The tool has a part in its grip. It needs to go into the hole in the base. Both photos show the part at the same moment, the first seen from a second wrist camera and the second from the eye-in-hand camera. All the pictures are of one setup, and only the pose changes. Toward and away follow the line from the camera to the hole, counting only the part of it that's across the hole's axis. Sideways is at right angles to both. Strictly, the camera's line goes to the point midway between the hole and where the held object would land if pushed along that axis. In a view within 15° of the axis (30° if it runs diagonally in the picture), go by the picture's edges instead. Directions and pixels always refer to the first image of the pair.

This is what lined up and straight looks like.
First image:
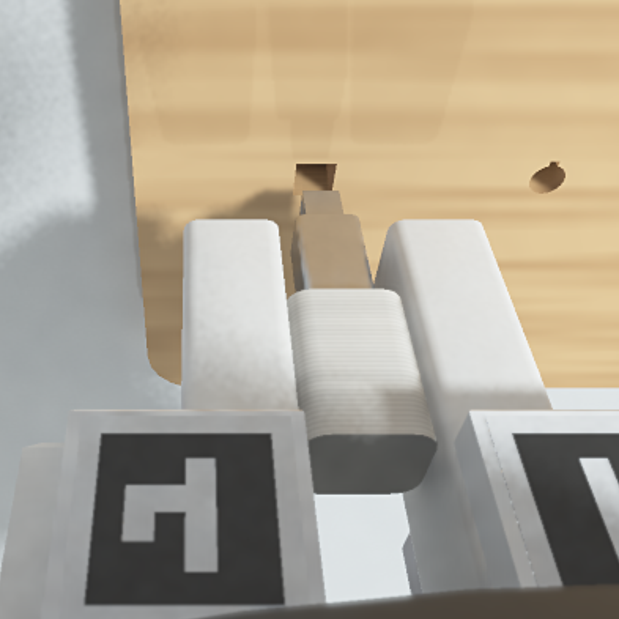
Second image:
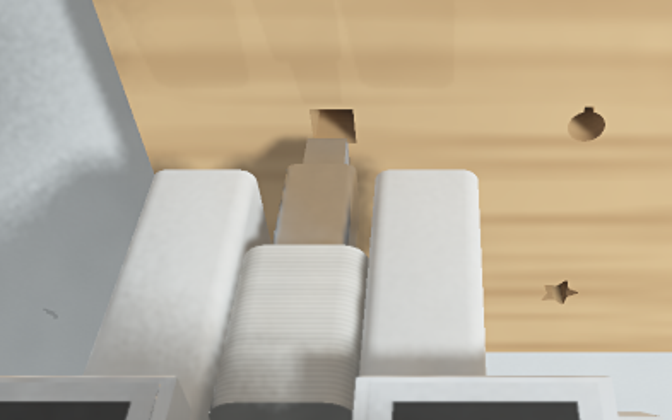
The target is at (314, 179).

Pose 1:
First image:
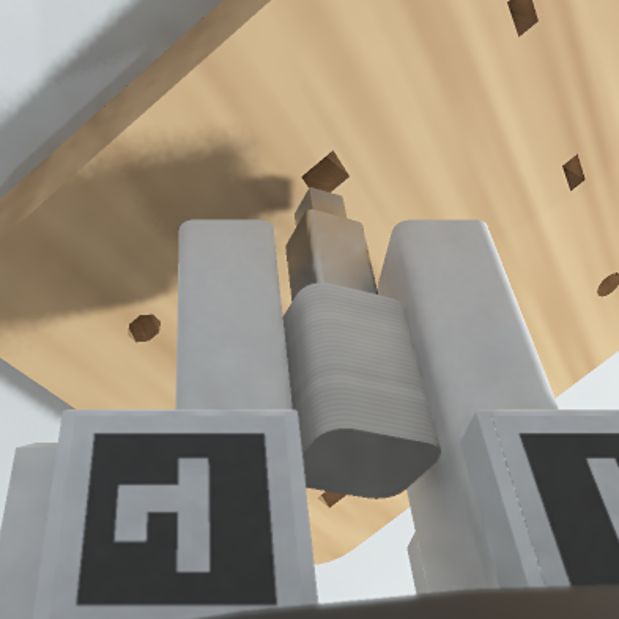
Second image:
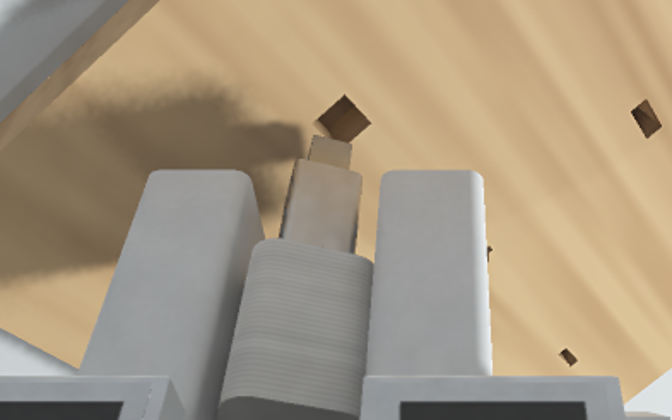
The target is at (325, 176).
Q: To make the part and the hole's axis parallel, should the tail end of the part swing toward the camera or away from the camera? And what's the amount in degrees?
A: Away, 7°
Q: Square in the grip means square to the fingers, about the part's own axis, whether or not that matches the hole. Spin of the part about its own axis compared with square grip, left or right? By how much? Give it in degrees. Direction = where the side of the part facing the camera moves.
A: Right, 18°
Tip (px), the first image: (317, 204)

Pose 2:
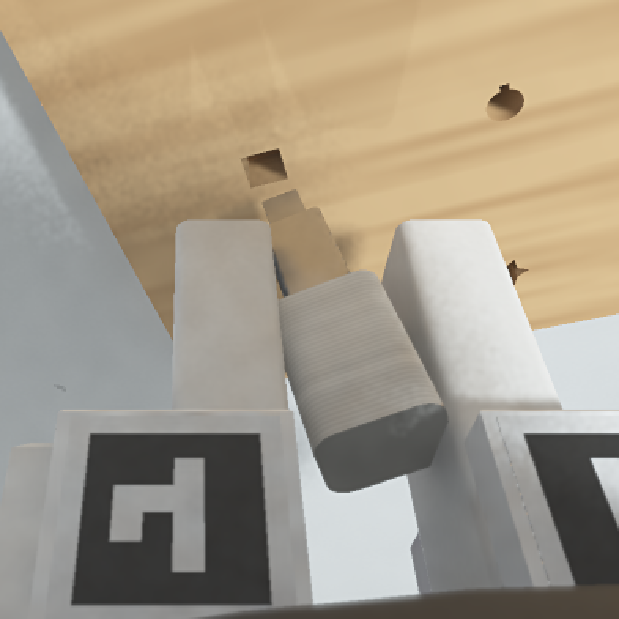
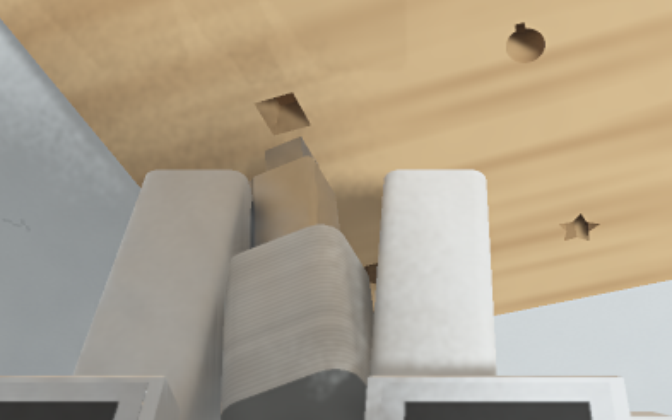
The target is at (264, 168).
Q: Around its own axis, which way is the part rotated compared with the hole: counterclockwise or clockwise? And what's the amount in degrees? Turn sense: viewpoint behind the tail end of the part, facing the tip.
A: Counterclockwise, 1°
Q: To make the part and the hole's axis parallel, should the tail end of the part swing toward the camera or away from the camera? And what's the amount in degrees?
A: Away, 2°
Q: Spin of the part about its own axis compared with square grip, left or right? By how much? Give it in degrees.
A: Left, 19°
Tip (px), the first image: (282, 207)

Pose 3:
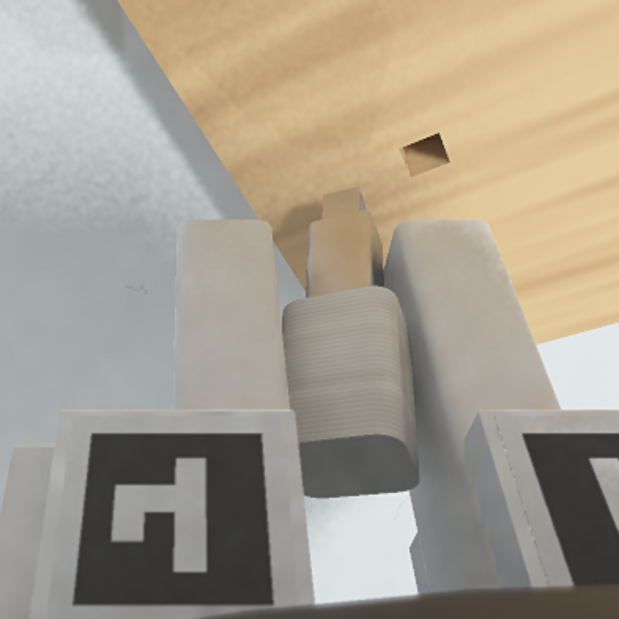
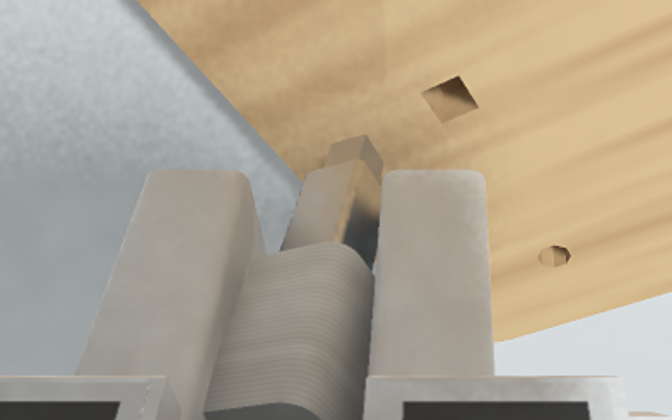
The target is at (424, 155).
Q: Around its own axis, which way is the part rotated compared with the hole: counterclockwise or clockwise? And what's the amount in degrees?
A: Clockwise, 5°
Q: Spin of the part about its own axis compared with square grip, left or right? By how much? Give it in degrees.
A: Left, 24°
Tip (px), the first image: (345, 203)

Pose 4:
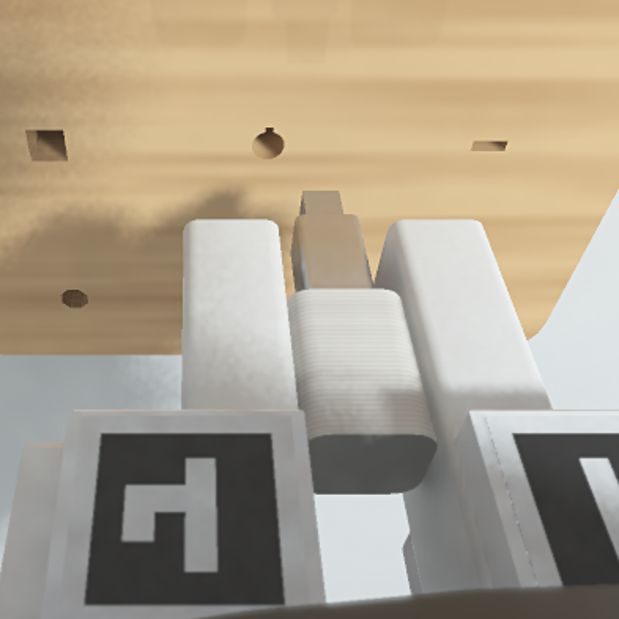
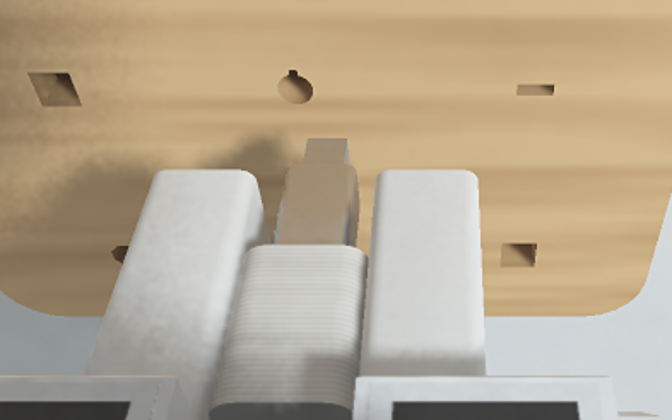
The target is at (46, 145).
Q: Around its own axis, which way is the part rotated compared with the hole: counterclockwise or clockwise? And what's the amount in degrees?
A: 0°
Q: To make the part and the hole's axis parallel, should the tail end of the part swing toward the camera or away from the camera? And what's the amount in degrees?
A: 0°
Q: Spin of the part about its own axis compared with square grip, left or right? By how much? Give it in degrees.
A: 0°
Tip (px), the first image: (318, 204)

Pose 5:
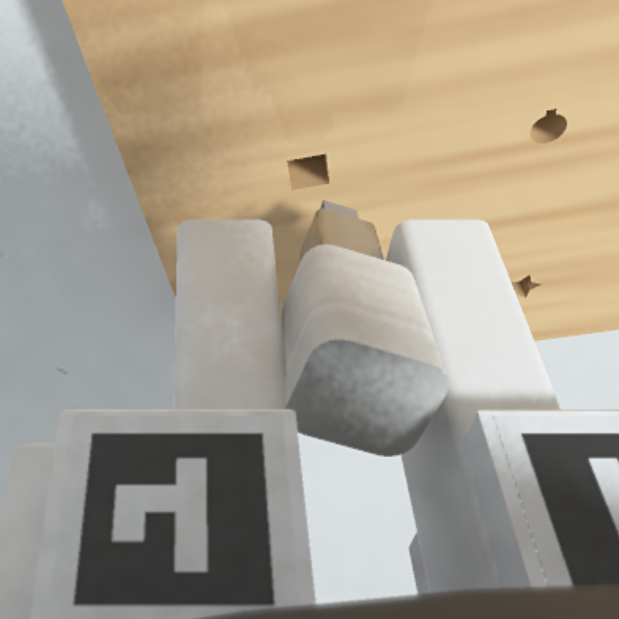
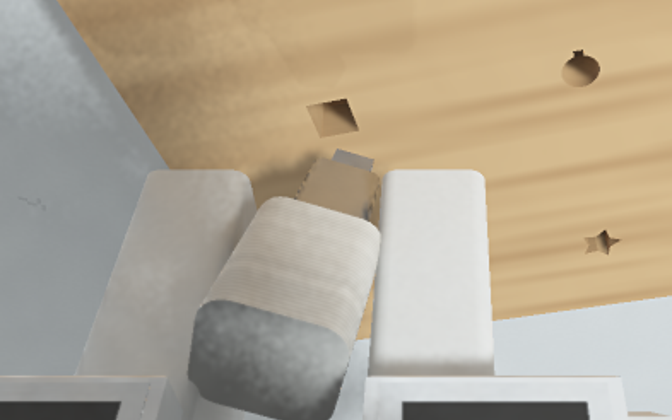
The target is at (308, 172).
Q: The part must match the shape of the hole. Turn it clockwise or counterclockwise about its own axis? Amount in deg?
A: Counterclockwise, 28°
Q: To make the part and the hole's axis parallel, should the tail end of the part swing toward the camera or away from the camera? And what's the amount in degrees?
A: Away, 19°
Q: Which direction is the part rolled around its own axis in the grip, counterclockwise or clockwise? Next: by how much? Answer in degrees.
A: Clockwise, 16°
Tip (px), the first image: (333, 219)
